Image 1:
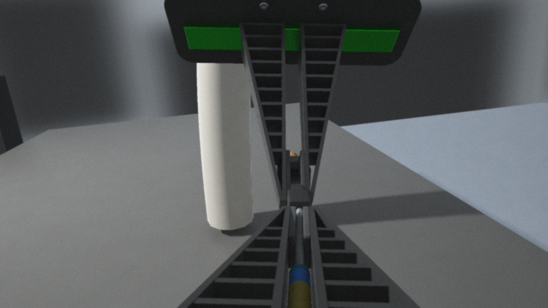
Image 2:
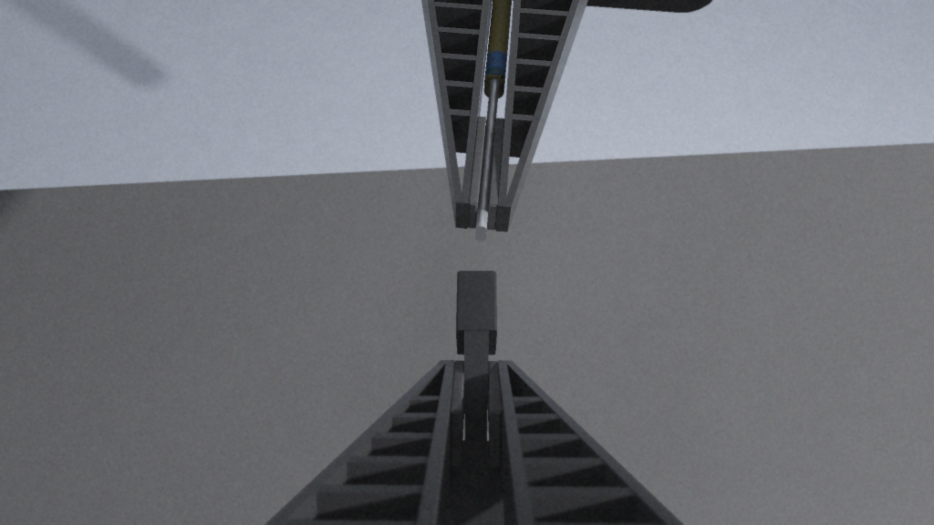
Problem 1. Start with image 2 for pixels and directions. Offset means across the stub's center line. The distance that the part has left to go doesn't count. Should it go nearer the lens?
Yes

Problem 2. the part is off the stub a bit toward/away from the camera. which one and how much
away, 4.2 mm

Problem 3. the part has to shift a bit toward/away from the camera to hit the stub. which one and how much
toward, 4.2 mm

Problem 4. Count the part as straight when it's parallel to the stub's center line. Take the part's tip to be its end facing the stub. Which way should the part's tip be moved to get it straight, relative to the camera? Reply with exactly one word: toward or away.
toward

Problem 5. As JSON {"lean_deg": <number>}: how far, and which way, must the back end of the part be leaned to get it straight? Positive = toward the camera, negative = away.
{"lean_deg": -3}

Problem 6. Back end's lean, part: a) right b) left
a

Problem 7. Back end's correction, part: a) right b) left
b
